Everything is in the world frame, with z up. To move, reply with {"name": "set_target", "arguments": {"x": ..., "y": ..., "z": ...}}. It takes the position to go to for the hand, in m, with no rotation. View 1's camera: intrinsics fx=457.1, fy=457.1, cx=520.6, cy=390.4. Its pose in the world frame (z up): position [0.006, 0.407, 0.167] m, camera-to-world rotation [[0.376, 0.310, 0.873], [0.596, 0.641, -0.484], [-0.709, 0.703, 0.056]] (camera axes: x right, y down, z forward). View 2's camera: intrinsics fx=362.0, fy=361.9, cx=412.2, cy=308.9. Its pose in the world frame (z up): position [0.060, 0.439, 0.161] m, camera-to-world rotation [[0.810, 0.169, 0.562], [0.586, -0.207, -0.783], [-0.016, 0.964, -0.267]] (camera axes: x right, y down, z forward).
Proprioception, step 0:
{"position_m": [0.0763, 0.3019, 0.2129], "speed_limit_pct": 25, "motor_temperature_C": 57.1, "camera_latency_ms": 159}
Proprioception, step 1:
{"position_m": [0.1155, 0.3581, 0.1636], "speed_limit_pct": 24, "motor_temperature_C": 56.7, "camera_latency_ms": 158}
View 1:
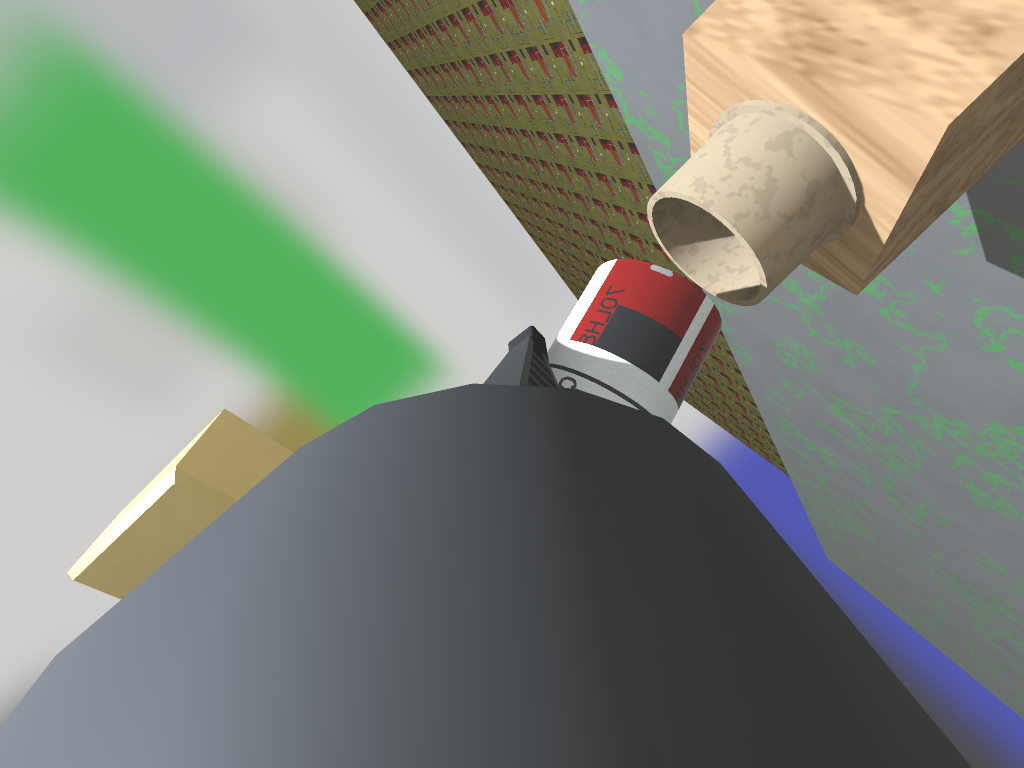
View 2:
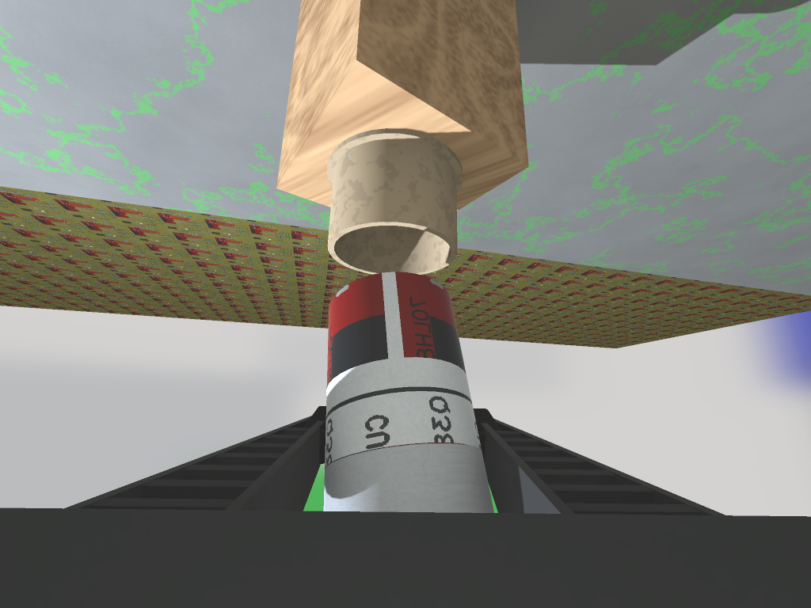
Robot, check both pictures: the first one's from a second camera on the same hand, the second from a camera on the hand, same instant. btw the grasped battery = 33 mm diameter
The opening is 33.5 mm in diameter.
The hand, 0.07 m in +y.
{"name": "set_target", "arguments": {"x": 0.1155, "y": 0.4281, "z": 0.1636}}
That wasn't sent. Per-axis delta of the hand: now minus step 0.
[0.0392, 0.0562, -0.0493]
